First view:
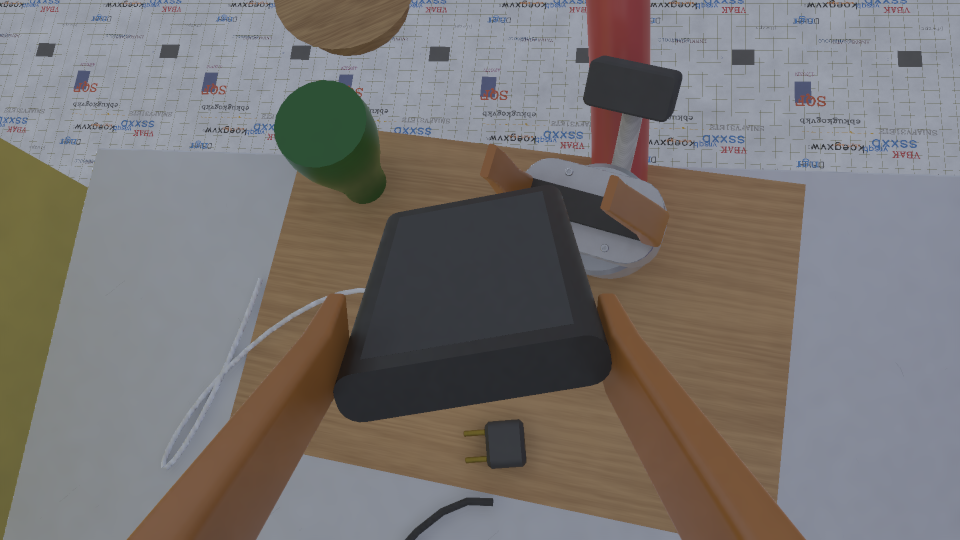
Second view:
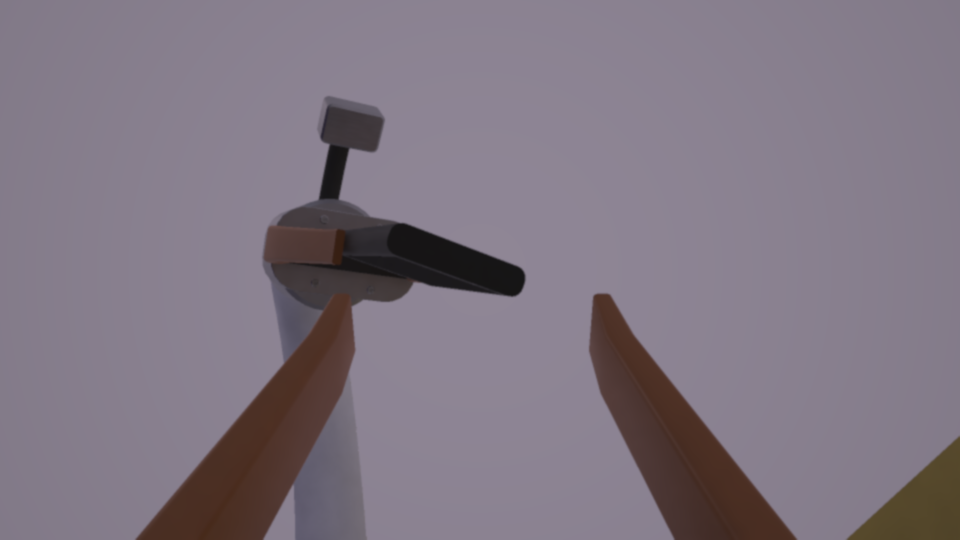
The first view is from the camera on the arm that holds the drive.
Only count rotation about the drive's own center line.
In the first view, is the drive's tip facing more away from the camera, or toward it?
Away

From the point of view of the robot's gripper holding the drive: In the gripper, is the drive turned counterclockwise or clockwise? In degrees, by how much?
11° counterclockwise

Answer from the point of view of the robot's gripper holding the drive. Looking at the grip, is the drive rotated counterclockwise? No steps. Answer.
Yes

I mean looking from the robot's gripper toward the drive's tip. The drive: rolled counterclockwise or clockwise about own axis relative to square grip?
Counterclockwise
